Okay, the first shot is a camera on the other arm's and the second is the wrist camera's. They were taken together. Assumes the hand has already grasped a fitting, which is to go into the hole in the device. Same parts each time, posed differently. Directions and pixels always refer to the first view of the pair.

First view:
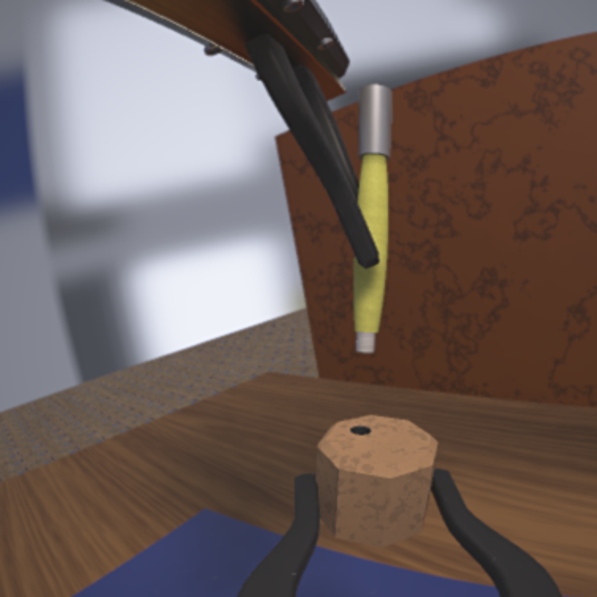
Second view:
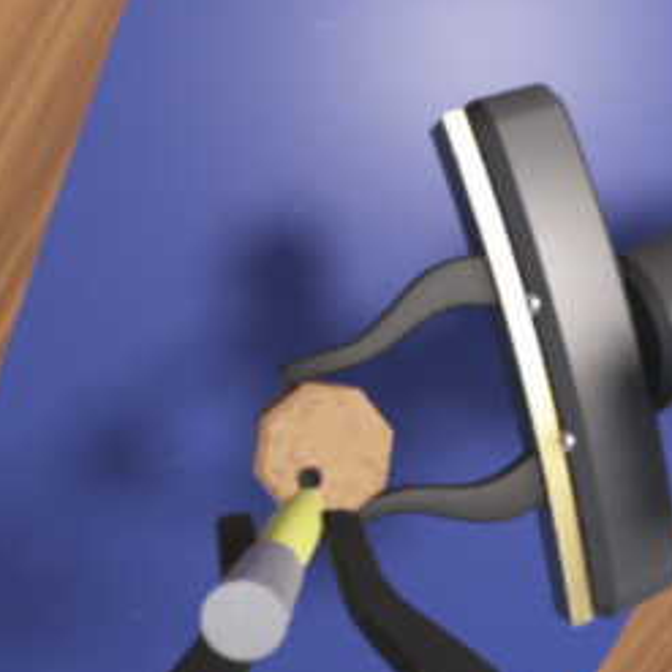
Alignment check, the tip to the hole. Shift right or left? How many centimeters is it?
0.00 cm
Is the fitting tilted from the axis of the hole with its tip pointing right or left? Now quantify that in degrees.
1.5 degrees left
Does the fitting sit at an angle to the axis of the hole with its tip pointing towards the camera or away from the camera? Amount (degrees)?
10.9 degrees towards
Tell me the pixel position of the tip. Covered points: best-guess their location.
[364, 351]
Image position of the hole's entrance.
[360, 430]
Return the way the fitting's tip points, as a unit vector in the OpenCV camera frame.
[-0.06, 1.00, 0.07]

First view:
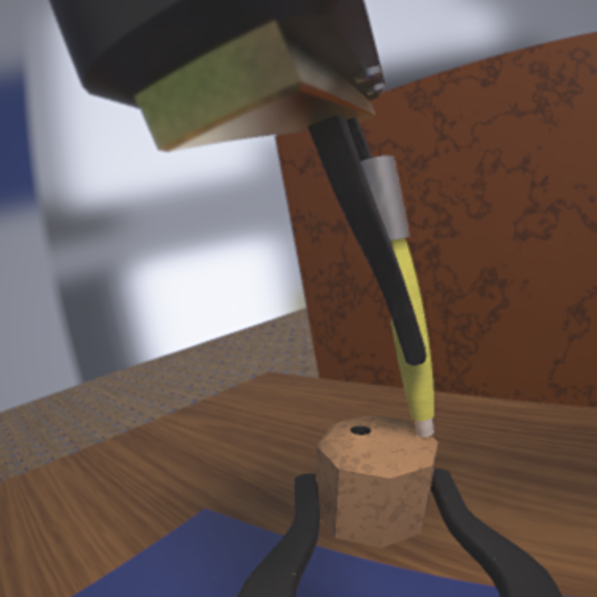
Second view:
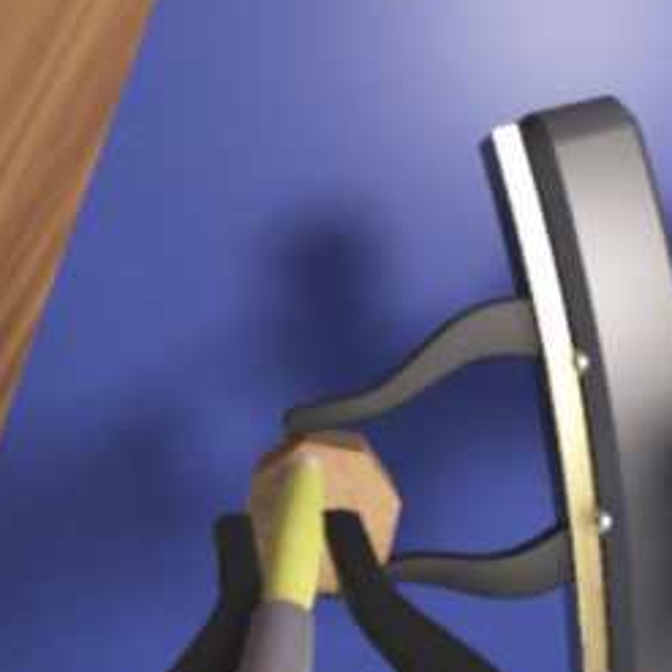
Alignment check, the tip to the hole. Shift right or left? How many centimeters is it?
1.69 cm left
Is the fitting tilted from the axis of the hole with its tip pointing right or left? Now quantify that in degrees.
13.0 degrees right
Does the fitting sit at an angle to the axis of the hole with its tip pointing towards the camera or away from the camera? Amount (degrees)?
1.7 degrees towards
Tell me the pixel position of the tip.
[425, 433]
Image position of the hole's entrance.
[360, 430]
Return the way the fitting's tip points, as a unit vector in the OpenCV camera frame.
[0.21, 0.96, 0.16]

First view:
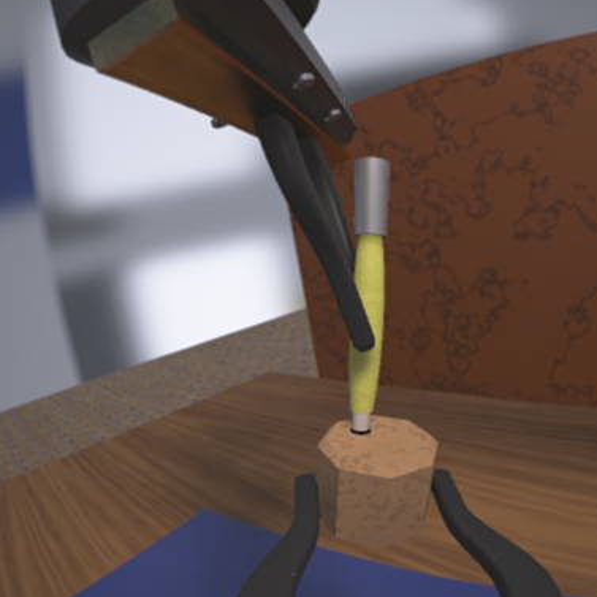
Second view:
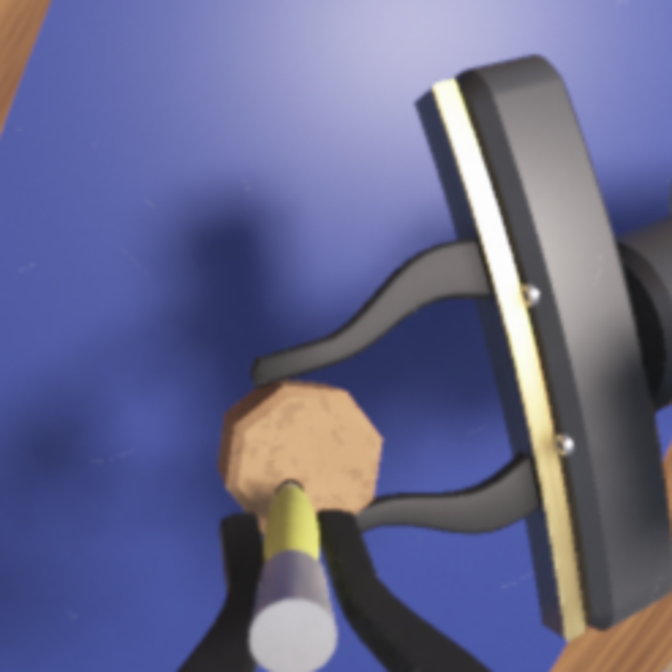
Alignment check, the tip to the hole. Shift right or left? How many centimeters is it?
0.02 cm right
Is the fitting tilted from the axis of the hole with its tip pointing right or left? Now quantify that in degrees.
0.8 degrees left
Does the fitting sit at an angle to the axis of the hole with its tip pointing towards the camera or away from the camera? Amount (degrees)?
9.5 degrees towards
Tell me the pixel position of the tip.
[360, 428]
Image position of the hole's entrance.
[360, 430]
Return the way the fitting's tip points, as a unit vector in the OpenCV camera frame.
[-0.04, 1.00, 0.09]

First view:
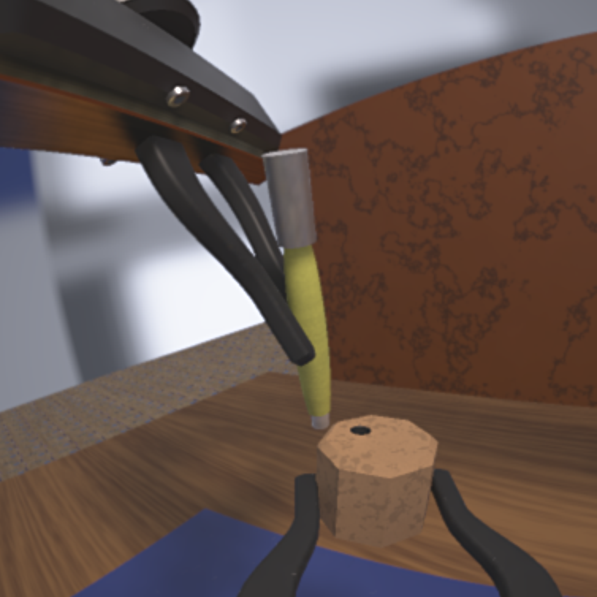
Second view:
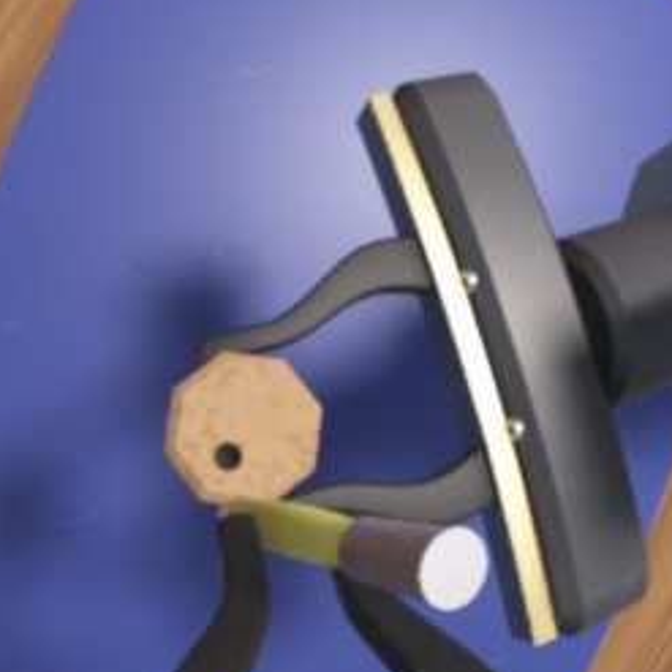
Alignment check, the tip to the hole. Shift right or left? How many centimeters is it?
1.06 cm right
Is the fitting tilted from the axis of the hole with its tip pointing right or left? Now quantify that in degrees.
5.8 degrees right
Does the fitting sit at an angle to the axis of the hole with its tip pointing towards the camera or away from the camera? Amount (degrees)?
14.3 degrees away
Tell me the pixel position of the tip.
[320, 424]
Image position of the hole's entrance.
[360, 430]
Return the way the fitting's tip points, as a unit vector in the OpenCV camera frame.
[0.13, 0.88, 0.46]

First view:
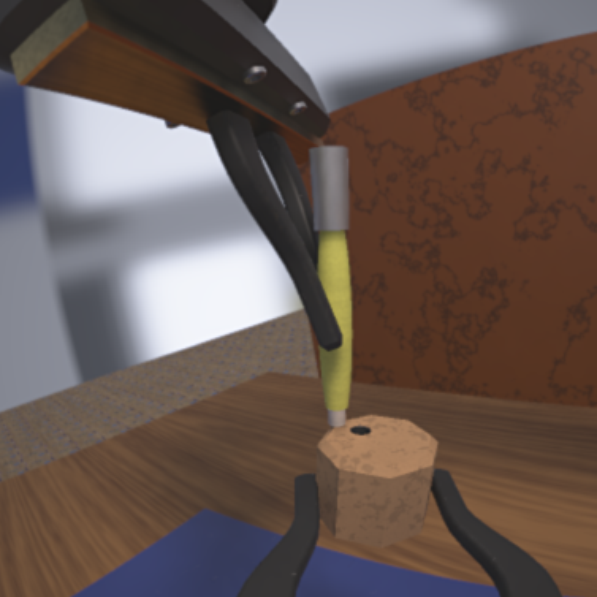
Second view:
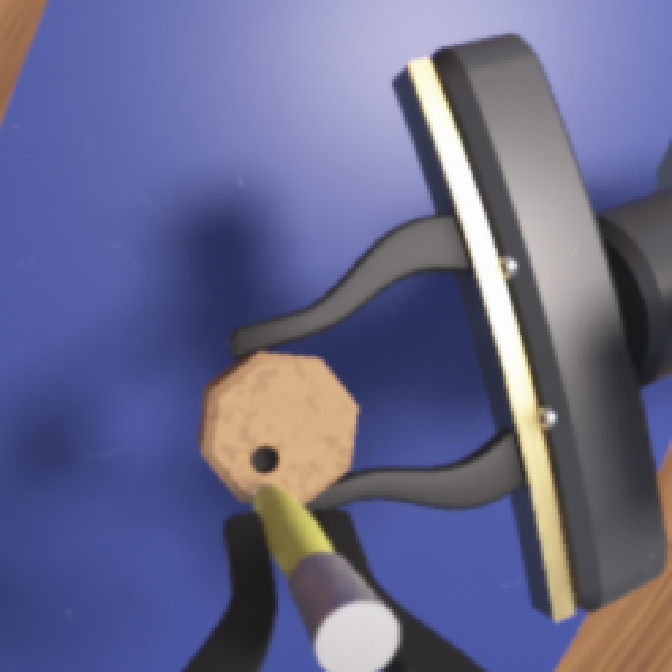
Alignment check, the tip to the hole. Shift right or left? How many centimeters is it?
0.63 cm right
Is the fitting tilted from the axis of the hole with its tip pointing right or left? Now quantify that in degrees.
2.6 degrees right
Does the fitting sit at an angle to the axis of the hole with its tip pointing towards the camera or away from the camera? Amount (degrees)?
0.5 degrees away
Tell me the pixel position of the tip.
[337, 423]
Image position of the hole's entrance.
[360, 430]
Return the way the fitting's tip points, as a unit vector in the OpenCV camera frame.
[0.05, 0.97, 0.25]

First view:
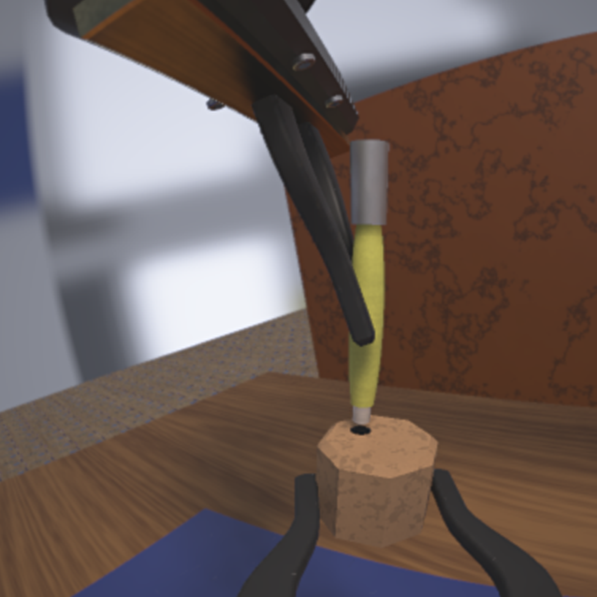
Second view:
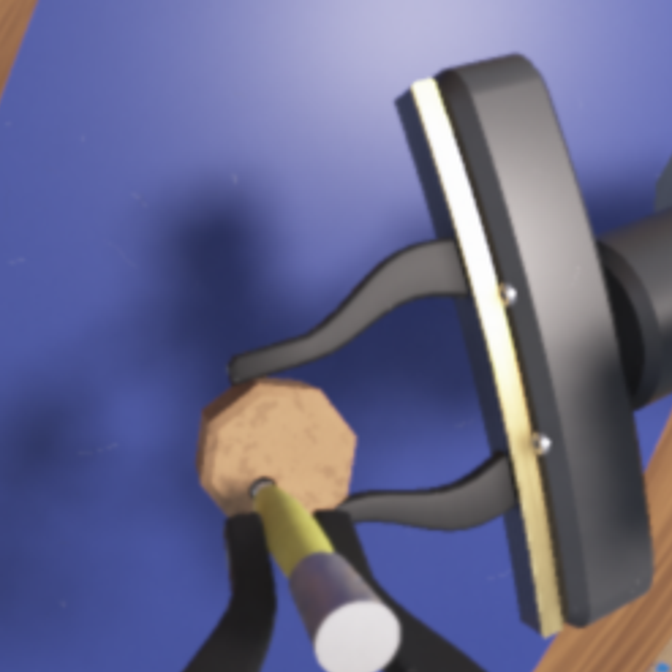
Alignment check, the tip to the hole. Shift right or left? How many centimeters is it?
0.00 cm
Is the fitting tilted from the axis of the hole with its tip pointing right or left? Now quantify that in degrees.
0.0 degrees
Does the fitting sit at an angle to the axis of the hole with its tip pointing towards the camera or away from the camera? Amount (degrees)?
0.0 degrees
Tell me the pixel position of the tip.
[361, 420]
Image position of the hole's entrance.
[360, 430]
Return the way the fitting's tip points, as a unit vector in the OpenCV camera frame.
[0.00, 0.97, 0.25]
